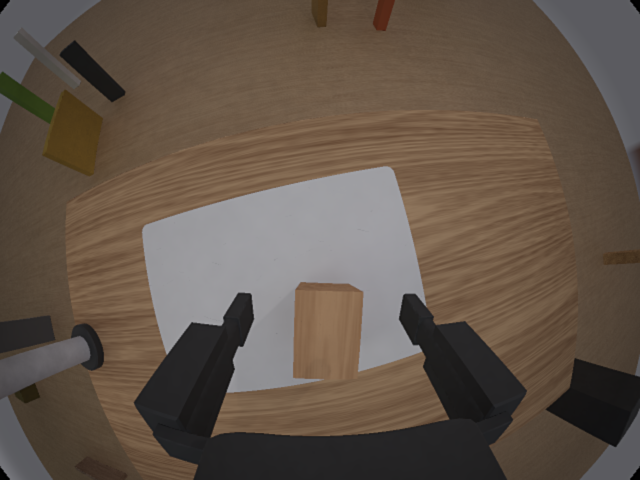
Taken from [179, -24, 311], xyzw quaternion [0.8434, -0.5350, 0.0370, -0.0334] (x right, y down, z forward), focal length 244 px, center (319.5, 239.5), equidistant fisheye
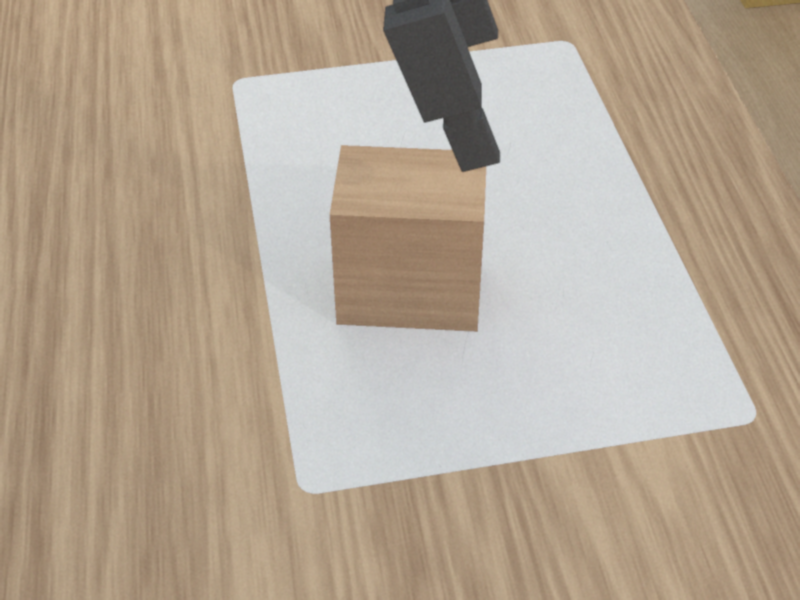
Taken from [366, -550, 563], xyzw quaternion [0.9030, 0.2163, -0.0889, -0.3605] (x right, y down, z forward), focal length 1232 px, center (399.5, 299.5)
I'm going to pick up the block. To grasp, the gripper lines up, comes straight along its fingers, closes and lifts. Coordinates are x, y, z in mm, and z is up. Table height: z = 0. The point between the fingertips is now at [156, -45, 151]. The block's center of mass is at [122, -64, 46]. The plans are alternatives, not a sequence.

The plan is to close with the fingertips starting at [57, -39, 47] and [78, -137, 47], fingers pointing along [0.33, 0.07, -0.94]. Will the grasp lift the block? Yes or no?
No

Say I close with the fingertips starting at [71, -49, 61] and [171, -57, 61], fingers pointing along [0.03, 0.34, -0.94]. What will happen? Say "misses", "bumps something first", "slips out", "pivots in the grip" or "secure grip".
bumps something first

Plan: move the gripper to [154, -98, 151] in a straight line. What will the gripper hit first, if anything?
Nothing

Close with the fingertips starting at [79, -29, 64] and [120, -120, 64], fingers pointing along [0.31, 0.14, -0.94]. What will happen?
It's held firmly, and lifts cleanly.

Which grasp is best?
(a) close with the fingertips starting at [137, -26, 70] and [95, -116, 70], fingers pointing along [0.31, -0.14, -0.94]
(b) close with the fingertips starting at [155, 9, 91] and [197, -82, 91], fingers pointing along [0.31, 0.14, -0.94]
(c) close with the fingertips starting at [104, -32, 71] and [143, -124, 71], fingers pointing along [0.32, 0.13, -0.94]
(c)

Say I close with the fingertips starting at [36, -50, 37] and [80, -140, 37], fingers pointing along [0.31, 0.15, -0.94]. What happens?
The fingers miss it, and close on air.
